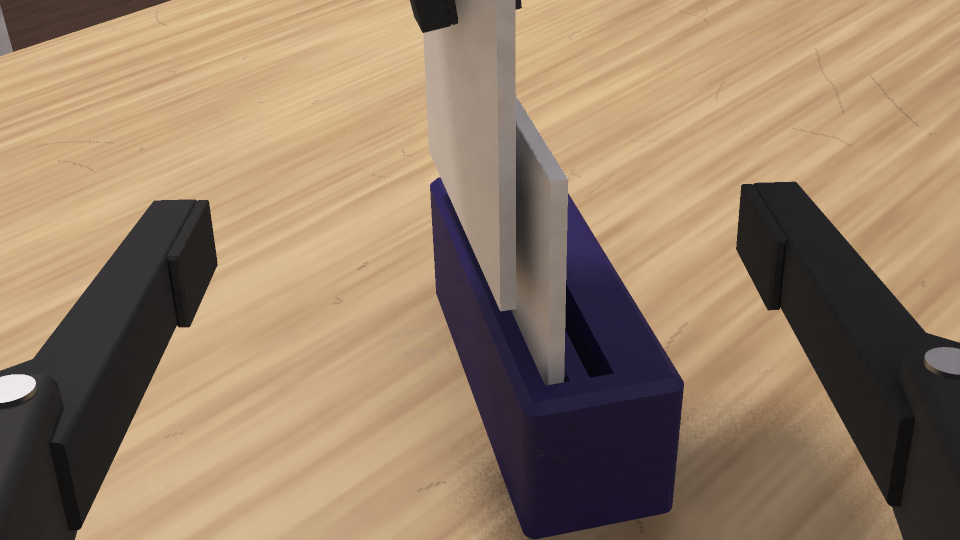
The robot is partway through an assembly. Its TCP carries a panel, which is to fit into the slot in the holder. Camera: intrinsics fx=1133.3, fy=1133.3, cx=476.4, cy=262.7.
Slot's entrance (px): (549, 274)
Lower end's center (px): (467, 222)
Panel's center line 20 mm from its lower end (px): (465, 136)
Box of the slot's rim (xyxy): [497, 193, 614, 377]
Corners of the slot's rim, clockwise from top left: (497, 196), (517, 193), (614, 373), (589, 377)
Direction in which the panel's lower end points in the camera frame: [0.02, 0.84, 0.54]
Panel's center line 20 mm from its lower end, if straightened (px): (464, 137)
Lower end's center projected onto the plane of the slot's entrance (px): (469, 262)

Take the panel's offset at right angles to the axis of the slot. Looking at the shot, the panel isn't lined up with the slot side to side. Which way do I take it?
Right

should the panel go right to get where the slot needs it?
yes

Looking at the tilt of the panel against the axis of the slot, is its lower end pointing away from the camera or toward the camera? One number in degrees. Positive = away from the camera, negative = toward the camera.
-1

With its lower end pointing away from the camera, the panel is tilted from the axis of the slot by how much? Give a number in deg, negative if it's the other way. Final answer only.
-1

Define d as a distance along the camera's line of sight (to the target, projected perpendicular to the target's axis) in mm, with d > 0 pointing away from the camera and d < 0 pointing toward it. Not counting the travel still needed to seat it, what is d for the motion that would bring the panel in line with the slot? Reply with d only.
-5.2

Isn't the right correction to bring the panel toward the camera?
Yes
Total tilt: 1°
